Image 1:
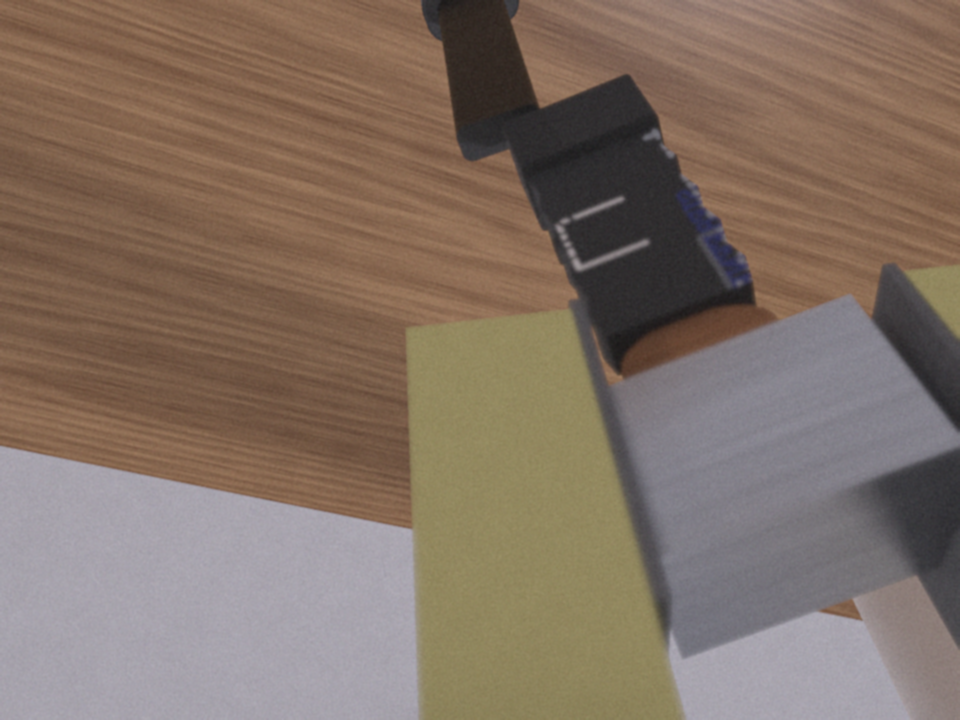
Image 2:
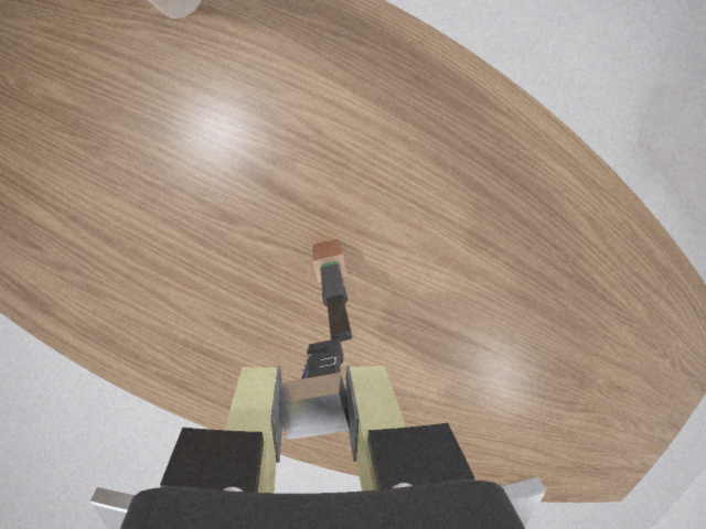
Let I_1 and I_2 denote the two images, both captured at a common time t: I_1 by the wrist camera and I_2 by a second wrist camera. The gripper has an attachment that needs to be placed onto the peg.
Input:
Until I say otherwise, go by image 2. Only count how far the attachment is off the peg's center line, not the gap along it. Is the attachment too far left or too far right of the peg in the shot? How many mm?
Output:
Left, 8.2 mm

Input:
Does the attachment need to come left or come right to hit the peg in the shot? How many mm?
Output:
Right, 8.2 mm

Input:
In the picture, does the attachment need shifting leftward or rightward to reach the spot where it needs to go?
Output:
It needs shifting rightward.

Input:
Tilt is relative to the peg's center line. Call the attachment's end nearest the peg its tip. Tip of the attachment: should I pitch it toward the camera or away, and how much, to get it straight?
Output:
Toward, 8°

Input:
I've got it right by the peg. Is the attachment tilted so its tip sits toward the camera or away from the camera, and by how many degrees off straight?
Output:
Tip away from the camera, 8°

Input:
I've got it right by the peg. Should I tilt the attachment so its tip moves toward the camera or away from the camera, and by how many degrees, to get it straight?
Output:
Tip toward the camera, 8°

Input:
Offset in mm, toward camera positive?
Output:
-1.7 mm

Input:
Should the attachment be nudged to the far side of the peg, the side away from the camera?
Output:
No

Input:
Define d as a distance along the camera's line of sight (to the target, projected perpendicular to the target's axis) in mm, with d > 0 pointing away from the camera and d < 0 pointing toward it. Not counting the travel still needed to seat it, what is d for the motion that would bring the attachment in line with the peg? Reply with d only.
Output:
-1.7

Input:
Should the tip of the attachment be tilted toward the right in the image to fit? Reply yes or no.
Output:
no

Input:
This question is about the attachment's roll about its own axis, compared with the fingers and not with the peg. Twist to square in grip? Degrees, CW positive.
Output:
+14°

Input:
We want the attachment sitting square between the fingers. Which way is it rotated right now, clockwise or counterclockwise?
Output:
Right now it's rotated counterclockwise, by 14°.
